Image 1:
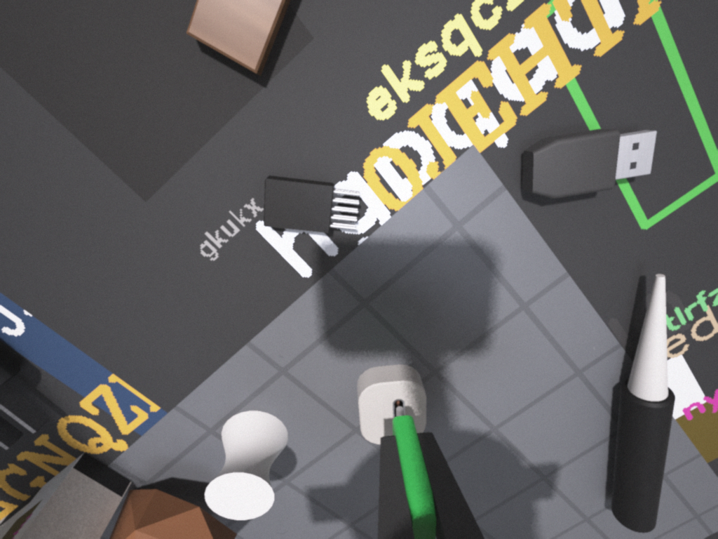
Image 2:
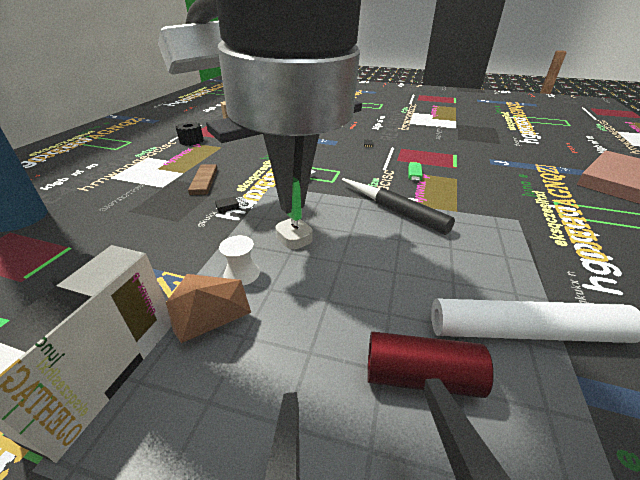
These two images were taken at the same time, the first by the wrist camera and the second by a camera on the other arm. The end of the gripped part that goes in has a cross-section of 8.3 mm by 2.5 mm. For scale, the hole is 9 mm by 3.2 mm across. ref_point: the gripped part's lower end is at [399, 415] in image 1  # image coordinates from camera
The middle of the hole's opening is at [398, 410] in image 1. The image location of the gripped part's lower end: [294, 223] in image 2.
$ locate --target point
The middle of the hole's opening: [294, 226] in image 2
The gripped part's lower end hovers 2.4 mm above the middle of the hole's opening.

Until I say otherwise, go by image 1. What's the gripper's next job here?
It's lined up and straight, so slide it straight in.
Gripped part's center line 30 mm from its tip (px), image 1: [416, 495]
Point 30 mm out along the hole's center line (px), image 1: [415, 487]
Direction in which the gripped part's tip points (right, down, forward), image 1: [-0.06, -0.37, 0.93]
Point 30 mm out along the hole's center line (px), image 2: [293, 193]
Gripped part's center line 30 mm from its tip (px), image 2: [292, 190]
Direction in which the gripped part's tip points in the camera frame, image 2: [0.00, 0.80, 0.60]
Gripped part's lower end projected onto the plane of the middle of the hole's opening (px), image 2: [294, 226]
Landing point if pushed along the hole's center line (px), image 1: [398, 410]
